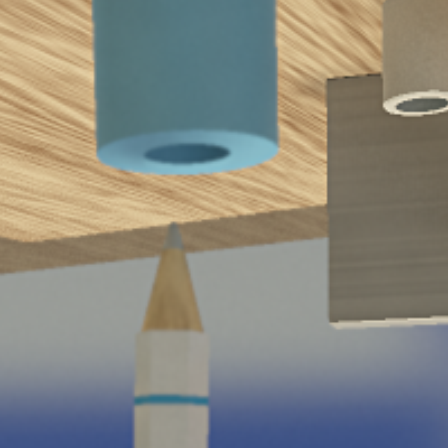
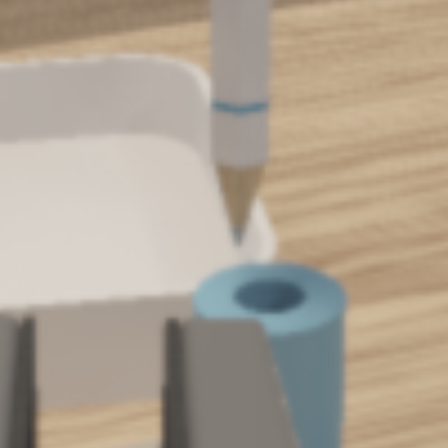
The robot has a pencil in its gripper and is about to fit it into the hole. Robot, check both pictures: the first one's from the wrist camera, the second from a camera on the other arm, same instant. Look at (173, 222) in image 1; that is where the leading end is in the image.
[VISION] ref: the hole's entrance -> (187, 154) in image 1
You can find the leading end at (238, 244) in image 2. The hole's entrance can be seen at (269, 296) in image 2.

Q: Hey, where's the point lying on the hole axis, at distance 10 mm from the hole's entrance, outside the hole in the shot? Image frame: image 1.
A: (189, 243)
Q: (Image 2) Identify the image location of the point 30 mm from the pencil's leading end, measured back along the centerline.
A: (241, 34)
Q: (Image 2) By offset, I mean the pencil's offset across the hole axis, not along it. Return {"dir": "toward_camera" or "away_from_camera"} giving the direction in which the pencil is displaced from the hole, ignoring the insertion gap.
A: {"dir": "away_from_camera"}
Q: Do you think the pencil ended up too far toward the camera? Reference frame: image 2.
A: No
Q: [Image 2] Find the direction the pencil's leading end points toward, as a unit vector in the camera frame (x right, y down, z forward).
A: [0.02, 0.91, 0.41]
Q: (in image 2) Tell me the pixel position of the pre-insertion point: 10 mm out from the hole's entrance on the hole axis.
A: (269, 230)
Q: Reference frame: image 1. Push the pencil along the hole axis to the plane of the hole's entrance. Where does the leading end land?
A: (172, 163)
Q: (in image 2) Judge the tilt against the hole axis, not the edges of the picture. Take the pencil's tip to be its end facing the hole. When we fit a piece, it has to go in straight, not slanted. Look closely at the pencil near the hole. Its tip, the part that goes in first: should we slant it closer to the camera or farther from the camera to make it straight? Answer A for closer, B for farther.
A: B
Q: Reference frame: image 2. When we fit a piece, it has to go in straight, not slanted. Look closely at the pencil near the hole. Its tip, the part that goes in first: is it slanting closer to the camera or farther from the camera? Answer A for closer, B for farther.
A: A
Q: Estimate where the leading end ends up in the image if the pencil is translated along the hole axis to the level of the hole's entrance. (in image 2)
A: (238, 288)
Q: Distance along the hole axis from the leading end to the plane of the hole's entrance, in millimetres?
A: 6.9 mm
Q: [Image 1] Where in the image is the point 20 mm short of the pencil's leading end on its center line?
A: (171, 392)
